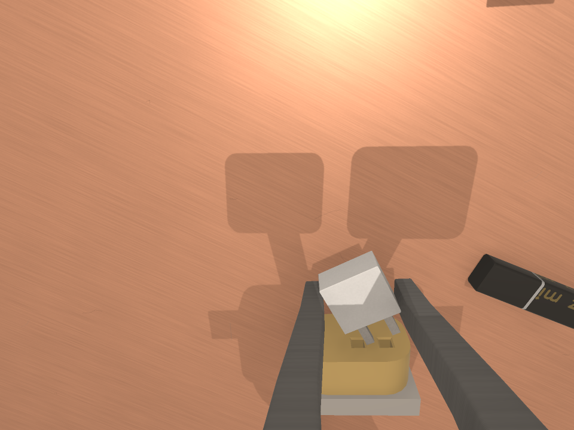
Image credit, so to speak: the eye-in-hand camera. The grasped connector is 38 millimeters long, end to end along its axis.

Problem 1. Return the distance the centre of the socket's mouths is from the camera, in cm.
17.1 cm
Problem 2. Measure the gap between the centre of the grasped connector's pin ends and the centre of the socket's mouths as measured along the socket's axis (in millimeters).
3.5
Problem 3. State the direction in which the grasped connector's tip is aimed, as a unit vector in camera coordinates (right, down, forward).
[0.48, 0.82, 0.32]
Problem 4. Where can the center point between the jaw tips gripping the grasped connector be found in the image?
(357, 291)
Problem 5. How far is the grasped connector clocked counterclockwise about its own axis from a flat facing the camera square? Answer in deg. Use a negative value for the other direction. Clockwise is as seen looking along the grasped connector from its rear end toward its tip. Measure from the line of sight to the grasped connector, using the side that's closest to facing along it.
-9
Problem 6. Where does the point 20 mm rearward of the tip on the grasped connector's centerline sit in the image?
(363, 302)
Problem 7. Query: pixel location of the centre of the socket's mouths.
(371, 342)
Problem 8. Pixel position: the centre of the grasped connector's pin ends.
(382, 335)
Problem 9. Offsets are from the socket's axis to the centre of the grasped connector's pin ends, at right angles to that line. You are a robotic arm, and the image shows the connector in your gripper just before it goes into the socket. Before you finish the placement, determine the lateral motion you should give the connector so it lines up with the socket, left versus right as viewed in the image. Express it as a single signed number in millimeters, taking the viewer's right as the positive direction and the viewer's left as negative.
-4.5 mm
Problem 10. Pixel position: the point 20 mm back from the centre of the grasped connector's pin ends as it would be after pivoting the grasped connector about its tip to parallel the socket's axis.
(384, 297)
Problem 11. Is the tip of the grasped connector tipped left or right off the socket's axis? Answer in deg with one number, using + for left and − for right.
-24
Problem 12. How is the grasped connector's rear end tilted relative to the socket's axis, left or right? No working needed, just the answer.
Left
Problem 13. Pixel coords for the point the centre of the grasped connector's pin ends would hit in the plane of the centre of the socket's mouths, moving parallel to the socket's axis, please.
(382, 342)
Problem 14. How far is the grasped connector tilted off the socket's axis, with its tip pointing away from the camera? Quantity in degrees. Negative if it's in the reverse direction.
7
